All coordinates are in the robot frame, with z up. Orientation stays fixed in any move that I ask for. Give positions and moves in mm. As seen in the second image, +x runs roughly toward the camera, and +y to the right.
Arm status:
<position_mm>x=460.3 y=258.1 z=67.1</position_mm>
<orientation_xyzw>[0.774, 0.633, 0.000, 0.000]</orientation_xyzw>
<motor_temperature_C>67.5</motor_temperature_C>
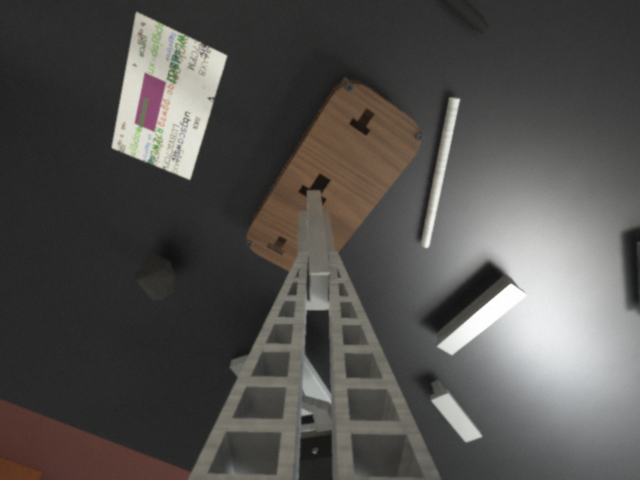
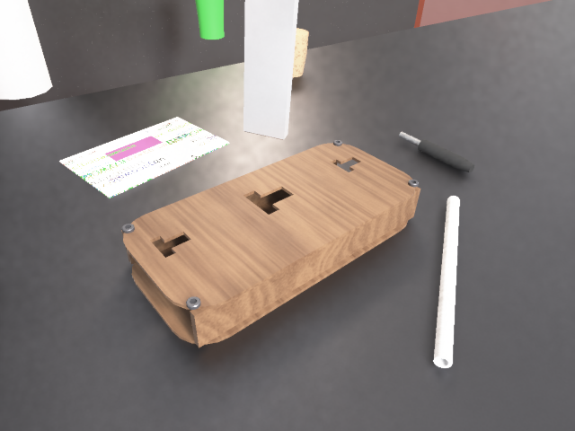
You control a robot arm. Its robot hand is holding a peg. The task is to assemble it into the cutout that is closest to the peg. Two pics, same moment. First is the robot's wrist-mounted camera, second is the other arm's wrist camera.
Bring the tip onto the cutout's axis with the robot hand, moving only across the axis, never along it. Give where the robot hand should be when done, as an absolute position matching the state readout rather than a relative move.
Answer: x=463.9 y=259.4 z=67.1

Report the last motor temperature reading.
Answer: 67.5 C

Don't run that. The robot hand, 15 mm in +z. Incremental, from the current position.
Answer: x=0.0 y=0.0 z=15.0
